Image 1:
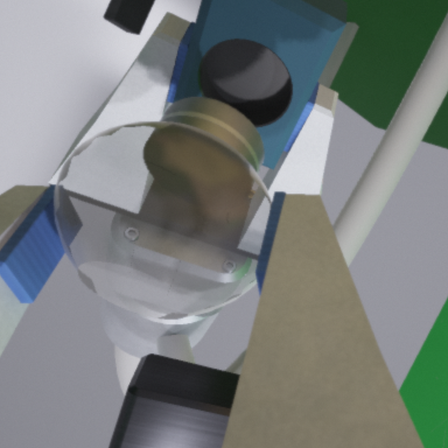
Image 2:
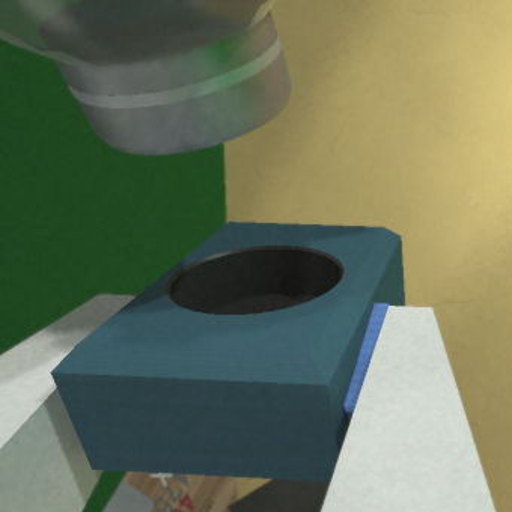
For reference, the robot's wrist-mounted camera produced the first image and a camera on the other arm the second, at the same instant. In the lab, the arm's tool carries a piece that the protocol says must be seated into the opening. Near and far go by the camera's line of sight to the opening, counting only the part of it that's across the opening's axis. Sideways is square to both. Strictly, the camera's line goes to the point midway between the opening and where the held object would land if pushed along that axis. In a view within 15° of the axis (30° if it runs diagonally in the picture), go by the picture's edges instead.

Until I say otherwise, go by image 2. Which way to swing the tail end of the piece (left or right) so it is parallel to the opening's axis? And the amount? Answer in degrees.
right, 10.6 degrees

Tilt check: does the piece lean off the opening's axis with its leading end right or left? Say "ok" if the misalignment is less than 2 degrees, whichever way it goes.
right

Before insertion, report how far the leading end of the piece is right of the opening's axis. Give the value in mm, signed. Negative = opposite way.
-3

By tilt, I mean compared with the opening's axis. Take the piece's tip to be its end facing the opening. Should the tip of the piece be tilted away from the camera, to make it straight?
No

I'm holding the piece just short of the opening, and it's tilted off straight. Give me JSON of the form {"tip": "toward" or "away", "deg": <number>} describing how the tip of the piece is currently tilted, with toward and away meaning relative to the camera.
{"tip": "away", "deg": 10.8}

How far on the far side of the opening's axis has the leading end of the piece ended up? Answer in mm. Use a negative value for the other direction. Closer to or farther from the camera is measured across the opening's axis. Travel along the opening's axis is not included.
-1

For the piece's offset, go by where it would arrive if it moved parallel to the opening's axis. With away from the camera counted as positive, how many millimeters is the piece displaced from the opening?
-1 mm
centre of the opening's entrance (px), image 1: (245, 86)
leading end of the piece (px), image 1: (216, 137)
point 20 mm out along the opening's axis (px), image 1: (229, 131)
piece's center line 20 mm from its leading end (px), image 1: (177, 210)
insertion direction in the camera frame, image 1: [0.02, -0.70, 0.71]
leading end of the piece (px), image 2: (199, 110)
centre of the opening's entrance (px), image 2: (257, 276)
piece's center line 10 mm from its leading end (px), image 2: (157, 12)
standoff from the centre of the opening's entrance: 21 mm
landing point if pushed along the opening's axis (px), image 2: (236, 281)
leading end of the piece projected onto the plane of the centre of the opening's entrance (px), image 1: (234, 89)

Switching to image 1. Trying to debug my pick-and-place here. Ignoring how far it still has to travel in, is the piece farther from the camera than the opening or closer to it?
Farther

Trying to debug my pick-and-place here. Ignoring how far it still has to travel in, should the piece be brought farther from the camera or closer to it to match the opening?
Closer
